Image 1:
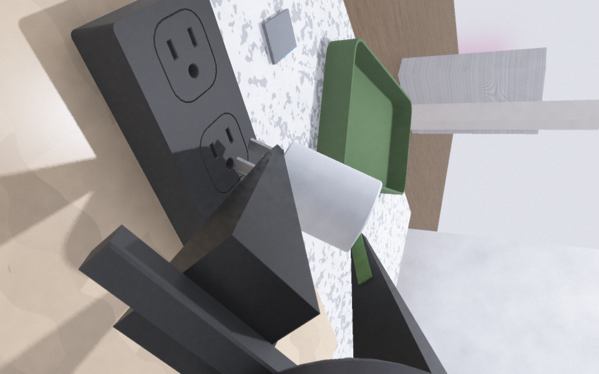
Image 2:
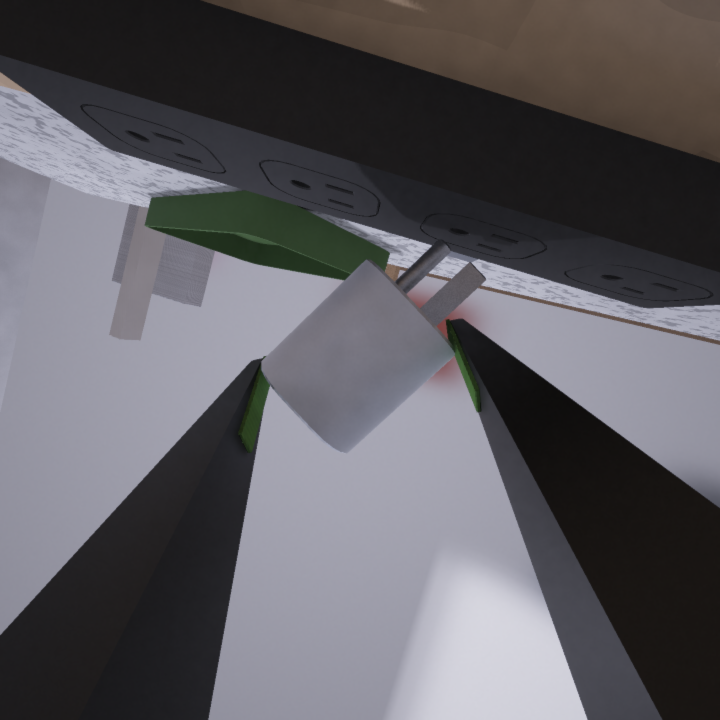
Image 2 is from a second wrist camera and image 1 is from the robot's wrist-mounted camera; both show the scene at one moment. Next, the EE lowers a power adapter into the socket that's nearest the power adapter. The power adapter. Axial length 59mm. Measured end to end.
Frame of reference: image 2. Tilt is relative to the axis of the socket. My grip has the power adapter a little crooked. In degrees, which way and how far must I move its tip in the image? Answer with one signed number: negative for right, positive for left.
30.5°
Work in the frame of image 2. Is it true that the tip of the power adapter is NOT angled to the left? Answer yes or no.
yes
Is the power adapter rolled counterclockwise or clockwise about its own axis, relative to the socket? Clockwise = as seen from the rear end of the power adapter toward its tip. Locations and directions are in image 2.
Counterclockwise
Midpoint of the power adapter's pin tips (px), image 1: (241, 160)
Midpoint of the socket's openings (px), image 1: (226, 153)
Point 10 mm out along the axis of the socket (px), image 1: (244, 153)
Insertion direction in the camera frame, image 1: [-0.88, -0.06, 0.47]
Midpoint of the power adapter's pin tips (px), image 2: (460, 260)
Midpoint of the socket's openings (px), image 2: (479, 238)
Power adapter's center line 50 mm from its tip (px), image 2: (328, 385)
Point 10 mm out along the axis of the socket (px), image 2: (468, 274)
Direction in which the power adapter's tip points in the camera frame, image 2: [0.72, -0.68, -0.10]
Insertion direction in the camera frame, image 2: [0.27, -0.96, -0.08]
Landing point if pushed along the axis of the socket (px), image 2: (468, 234)
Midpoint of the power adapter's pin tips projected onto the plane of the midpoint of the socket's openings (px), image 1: (228, 159)
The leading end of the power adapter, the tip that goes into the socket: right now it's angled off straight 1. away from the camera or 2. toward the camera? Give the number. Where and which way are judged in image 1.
2
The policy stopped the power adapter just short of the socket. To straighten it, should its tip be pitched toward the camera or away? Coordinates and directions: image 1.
Its tip should be pitched away from the camera.
